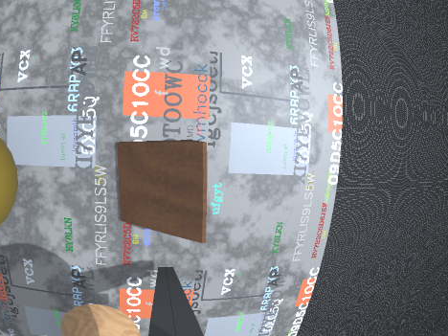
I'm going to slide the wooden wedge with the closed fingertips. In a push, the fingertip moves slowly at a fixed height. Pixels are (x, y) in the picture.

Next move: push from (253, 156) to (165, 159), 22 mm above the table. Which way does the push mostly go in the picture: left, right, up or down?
left

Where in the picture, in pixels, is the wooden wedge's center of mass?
(168, 184)

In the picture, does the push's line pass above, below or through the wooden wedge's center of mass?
Above it

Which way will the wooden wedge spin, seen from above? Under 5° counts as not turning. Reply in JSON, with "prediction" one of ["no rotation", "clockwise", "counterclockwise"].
{"prediction": "counterclockwise"}
